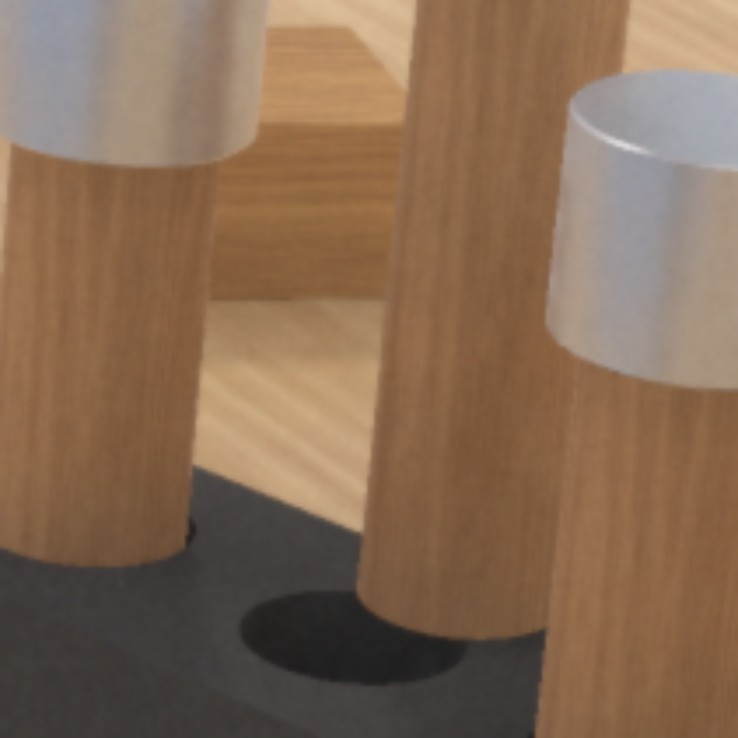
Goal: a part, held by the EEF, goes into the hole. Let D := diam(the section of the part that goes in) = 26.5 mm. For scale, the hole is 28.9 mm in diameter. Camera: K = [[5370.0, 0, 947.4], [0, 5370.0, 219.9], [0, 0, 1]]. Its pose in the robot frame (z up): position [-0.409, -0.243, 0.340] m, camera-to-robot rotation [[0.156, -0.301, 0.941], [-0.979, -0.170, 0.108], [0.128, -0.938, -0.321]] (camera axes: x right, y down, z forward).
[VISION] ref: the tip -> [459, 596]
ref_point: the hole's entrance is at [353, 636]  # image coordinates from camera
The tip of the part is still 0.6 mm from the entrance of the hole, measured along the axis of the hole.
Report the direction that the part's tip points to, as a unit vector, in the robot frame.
[0.00, 0.00, -1.00]

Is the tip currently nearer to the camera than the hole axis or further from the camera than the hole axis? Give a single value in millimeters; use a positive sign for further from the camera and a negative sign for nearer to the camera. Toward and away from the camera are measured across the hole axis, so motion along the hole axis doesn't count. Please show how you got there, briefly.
Tip at [459, 596], hole at [353, 636]
Gap along the axis ≈ 0.6 mm
Pushed straight in, it lands at [459, 601]
Its miss has a component of 45.7 px further from the camera
Scale that way ≈ 3.14 px/mm
Offset = 45.7 / 3.14 = 14.6 mm
Final answer: 14.6

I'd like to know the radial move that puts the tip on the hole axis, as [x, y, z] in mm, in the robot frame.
[-16.9, 9.5, 0.0]

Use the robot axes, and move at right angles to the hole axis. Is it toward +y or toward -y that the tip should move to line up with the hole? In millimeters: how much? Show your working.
Move to the right ≈ -12.9 mm, along [0.21, -0.98, 0.00]
Move further from the camera ≈ -14.5 mm, along [0.98, 0.21, 0.00]
y: -12.9 × -0.98 + -14.5 × 0.21 = 9.6 mm
Final answer: 9.6 mm +y

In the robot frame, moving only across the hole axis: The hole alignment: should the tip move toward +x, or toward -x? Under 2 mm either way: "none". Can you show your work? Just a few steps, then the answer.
Move to the right ≈ -12.9 mm, along [0.21, -0.98, 0.00]
Move further from the camera ≈ -14.5 mm, along [0.98, 0.21, 0.00]
x: -12.9 × 0.21 + -14.5 × 0.98 = -16.9 mm
Final answer: -x

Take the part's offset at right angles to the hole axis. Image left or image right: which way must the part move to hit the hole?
Image left

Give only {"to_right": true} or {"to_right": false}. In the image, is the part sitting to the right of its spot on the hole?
{"to_right": true}
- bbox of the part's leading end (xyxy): [357, 555, 561, 639]
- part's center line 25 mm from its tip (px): [478, 417]
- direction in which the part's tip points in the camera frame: [-0.13, 0.94, 0.32]
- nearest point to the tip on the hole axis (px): [354, 632]
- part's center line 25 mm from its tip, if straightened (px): [478, 417]
